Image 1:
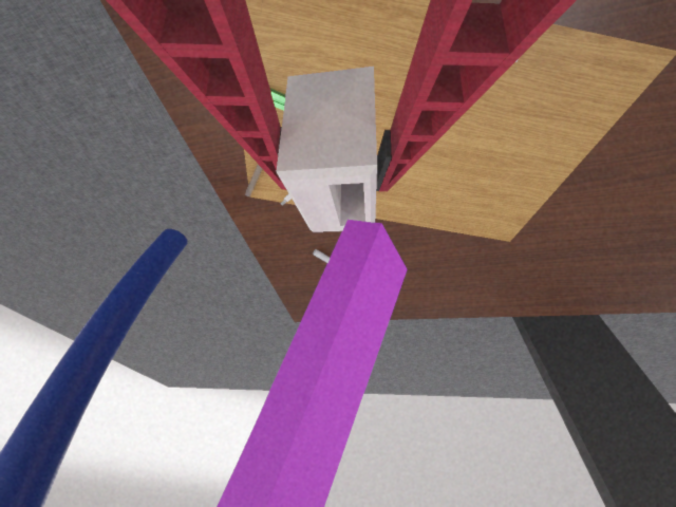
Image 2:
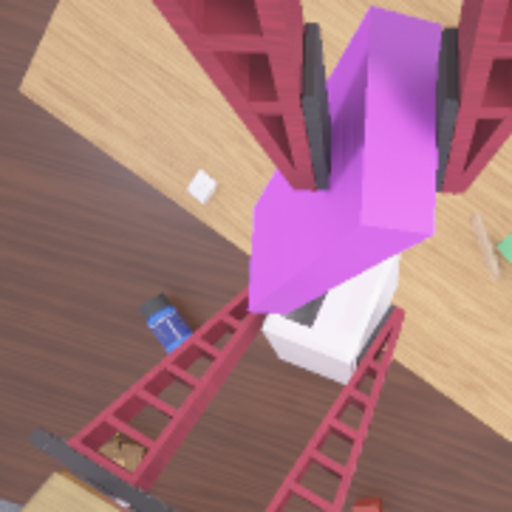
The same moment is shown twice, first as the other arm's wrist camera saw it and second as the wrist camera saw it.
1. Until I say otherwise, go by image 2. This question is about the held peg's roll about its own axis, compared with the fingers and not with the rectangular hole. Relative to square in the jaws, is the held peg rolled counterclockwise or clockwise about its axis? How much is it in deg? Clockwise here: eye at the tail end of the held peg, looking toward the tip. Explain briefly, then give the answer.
Across its tip, its midline runs from [251, 259] to [287, 263]
Square in the fingers, that would run from [250, 260] to [287, 263]
So it's rolled about 2° clockwise
Answer: 2° clockwise

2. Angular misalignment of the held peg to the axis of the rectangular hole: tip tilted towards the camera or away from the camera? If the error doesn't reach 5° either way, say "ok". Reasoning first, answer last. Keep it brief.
Tip at [269, 261]
50 mm back along its center line: [302, 226]
If it were straight, that would be at [238, 188]
The difference has a component of 48.5 px towards the camera
At about 3.53 px/mm, that's 48.5 / 3.53 = 13.7 mm
Its tail end leans asin(13.7 / 50) = 16° that way, so its tip points away from the camera
Answer: Away

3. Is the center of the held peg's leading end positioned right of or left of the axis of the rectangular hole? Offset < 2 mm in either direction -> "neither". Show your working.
Tip at [269, 261], rectangular hole at [314, 280]
Gap along the axis ≈ 20.2 mm
Pushed straight in, it lands at [278, 282]
Its miss has a component of 35.5 px left
Scale that way ≈ 2.75 px/mm
Offset = 35.5 / 2.75 = 12.9 mm
Answer: Left

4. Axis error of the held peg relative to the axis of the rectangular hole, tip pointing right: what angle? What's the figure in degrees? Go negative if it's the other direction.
-14

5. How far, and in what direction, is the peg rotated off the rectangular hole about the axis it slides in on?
21 degrees counterclockwise
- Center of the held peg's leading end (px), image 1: [380, 247]
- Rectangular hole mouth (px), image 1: [350, 207]
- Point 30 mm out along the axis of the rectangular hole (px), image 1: [349, 276]
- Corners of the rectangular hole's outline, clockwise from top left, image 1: [328, 184], [363, 182], [365, 224], [340, 225]
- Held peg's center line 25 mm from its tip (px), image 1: [355, 310]
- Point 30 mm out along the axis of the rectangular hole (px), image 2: [306, 247]
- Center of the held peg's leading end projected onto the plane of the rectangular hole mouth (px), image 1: [379, 199]

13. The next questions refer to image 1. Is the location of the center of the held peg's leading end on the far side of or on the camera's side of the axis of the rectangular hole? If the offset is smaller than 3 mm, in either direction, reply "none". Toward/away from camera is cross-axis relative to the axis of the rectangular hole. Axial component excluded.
Camera's side
